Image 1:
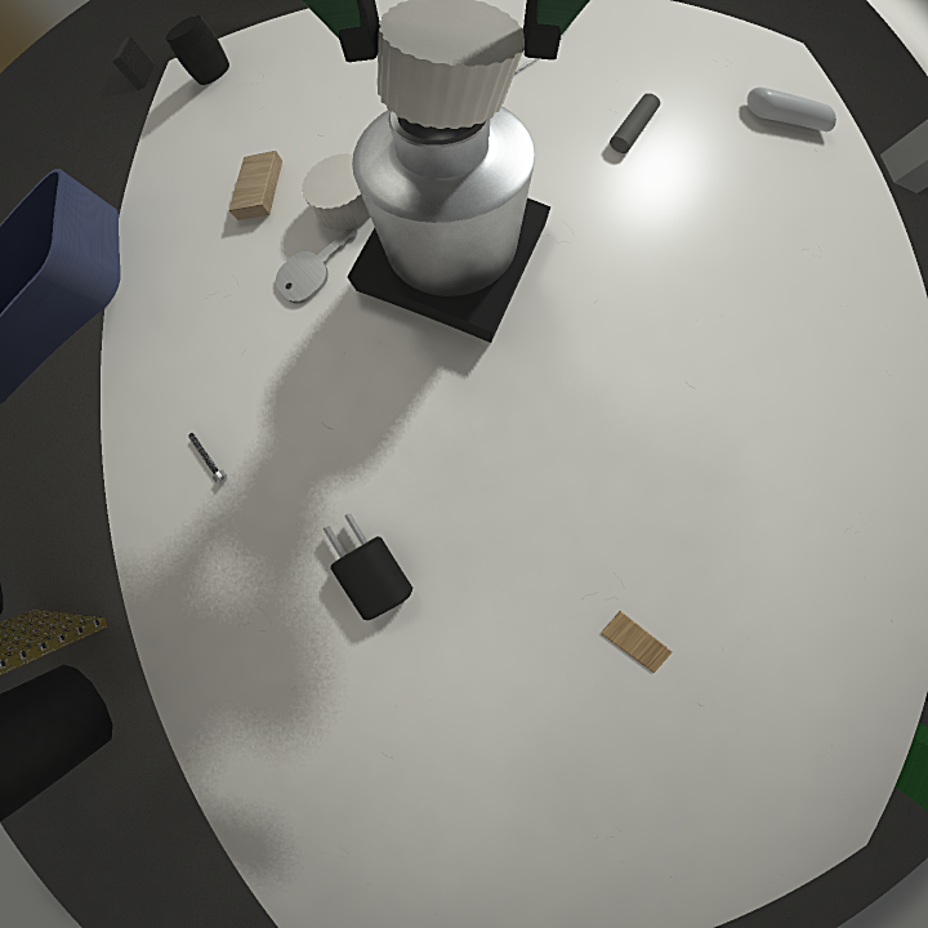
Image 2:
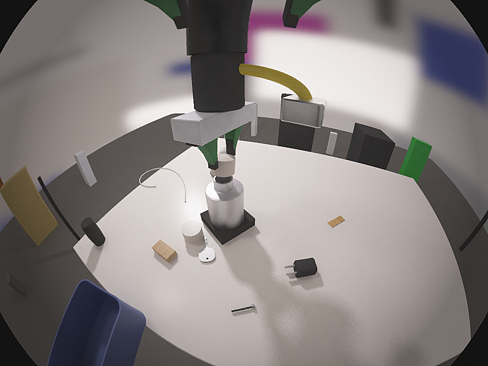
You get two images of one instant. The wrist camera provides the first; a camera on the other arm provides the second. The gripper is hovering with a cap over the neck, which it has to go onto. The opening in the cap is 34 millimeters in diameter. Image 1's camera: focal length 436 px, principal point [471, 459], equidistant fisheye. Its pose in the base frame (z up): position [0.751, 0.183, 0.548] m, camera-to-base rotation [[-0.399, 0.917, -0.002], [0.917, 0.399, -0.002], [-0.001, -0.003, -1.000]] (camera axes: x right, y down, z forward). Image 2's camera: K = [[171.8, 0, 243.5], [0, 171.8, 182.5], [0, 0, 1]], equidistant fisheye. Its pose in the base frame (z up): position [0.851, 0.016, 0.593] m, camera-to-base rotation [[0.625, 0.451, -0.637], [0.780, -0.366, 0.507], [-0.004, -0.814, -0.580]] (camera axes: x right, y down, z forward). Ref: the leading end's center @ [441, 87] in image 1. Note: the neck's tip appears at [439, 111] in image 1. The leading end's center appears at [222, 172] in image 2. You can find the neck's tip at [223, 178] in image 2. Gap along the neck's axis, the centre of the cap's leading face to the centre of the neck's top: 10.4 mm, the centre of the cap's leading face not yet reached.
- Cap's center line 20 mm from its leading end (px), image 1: [451, 38]
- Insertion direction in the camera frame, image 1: [0.00, 0.00, 1.00]
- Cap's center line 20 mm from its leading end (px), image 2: [223, 159]
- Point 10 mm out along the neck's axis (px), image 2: [222, 172]
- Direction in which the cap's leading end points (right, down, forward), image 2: [-0.08, 0.89, 0.44]
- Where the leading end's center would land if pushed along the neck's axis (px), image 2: [223, 177]
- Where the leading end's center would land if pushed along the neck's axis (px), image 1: [443, 110]

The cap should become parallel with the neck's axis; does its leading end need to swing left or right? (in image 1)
Right

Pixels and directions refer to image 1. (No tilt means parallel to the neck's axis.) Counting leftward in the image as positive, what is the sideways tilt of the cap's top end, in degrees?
-10°

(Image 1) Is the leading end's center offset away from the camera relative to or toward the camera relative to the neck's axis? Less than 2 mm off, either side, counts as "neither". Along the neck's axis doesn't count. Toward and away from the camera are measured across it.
neither

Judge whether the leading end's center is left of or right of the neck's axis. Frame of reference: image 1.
Right
